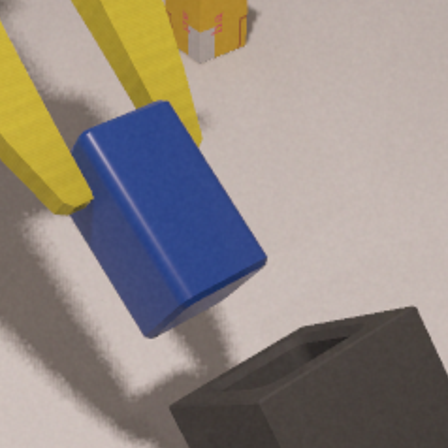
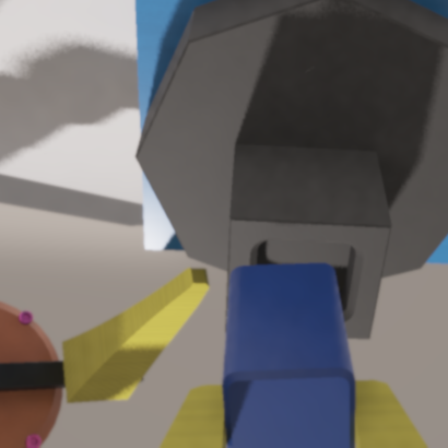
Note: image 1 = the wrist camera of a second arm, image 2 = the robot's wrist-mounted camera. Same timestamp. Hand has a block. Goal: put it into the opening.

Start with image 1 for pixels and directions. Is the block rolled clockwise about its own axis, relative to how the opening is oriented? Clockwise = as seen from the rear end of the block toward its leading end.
no
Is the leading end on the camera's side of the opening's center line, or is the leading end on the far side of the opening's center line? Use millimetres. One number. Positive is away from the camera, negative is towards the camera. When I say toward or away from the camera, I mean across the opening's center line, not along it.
3.2
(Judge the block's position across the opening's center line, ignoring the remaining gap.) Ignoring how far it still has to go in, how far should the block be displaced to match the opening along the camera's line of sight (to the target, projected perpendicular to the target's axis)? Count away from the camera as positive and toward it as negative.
-3.2 mm
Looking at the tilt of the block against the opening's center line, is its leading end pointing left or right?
right
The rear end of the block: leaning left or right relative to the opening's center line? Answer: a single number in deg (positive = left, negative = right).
6
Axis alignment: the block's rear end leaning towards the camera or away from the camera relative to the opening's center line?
away
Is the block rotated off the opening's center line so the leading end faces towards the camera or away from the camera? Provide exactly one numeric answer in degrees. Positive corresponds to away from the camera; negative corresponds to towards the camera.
-11
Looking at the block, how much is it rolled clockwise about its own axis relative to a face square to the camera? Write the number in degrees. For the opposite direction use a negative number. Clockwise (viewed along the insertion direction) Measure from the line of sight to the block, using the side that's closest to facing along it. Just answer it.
-33
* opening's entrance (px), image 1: (282, 358)
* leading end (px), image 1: (207, 303)
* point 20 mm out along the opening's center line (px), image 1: (231, 252)
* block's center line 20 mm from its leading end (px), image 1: (147, 206)
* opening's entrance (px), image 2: (303, 283)
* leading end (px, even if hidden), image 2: (283, 307)
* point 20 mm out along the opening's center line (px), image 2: (307, 355)
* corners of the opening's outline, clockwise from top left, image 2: (258, 243), (358, 248), (346, 320), (253, 315)
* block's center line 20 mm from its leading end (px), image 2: (287, 371)
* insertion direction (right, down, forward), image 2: [0.02, -0.57, 0.82]
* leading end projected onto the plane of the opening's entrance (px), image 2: (282, 259)
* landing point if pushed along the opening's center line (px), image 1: (242, 374)
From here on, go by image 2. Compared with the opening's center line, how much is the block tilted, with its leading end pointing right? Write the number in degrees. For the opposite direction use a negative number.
-1
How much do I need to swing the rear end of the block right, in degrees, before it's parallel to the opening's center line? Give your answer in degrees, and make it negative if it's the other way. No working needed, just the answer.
-1
